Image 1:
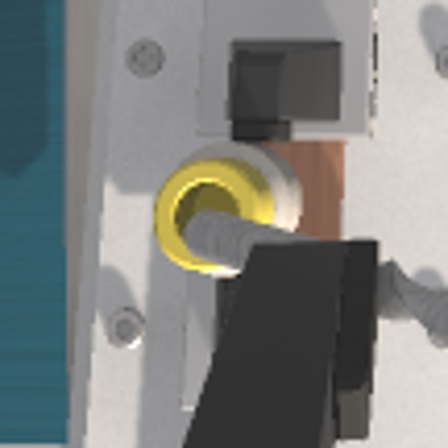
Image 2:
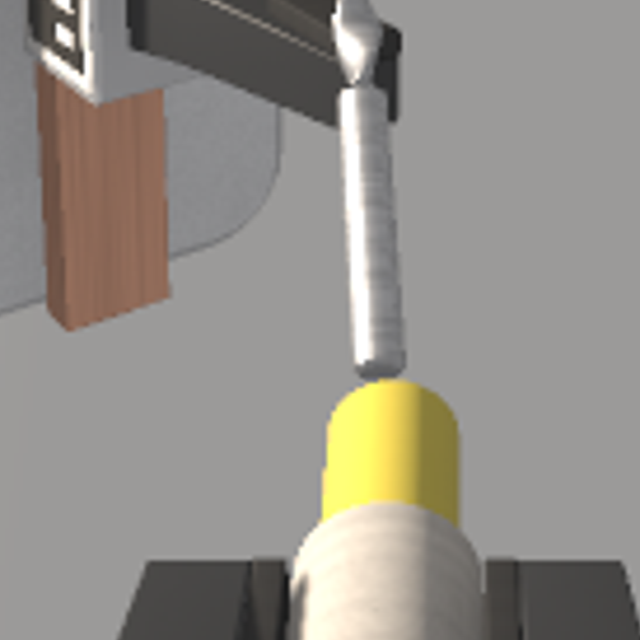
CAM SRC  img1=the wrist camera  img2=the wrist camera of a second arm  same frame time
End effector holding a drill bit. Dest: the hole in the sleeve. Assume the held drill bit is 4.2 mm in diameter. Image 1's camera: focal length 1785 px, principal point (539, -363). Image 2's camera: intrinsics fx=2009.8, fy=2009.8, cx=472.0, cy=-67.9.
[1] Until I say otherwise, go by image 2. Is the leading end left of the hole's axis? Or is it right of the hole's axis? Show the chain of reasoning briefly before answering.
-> Leading end at (380, 372), hole at (394, 431)
Gap along the axis ≈ 6.5 mm
Pushed straight in, it lands at (377, 423)
Its miss has a component of 17.7 px left
Scale that way ≈ 13.26 px/mm
Offset = 17.7 / 13.26 = 1.3 mm
Final answer: left

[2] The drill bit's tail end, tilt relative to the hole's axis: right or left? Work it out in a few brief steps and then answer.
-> Leading end at (380, 372)
30 mm back along its center line: (359, 45)
If it were straight, that would be at (391, 182)
The difference has a component of 37.2 px left
At about 11.19 px/mm, that's 37.2 / 11.19 = 3.3 mm
Its tail end leans asin(3.3 / 30) = 6° that way, so its leading end points right
Final answer: left

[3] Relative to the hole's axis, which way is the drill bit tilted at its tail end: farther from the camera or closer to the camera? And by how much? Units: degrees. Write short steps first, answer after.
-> Leading end at (380, 372)
30 mm back along its center line: (359, 45)
If it were straight, that would be at (391, 182)
The difference has a component of 160.3 px closer to the camera
At about 9.93 px/mm, that's 160.3 / 9.93 = 16.1 mm
Its tail end leans asin(16.1 / 30) = 32° that way, so its leading end points farther from the camera
Final answer: closer, 32°
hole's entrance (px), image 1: (205, 214)
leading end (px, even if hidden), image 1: (204, 233)
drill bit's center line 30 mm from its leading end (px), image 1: (381, 287)
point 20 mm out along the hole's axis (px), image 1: (175, 224)
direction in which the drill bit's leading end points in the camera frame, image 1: [-0.59, 0.13, 0.80]
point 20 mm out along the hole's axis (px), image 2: (400, 286)
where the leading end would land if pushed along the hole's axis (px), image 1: (213, 229)

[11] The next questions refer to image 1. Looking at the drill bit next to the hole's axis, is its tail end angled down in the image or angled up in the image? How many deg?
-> down, 5°

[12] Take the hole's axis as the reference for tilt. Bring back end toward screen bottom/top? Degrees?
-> Toward screen top, 5°
